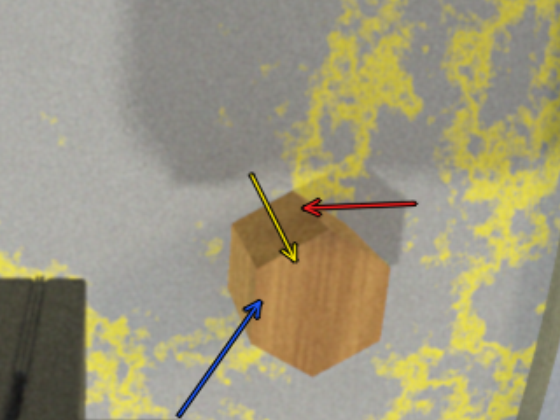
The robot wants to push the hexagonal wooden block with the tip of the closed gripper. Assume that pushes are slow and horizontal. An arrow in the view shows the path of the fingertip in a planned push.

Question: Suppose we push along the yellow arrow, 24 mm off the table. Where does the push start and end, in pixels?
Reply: From (251, 174) to (294, 260)

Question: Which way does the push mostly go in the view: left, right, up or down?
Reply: down

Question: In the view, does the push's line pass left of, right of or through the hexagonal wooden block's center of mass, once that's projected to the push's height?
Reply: Through it

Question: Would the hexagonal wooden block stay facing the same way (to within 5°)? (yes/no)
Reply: yes
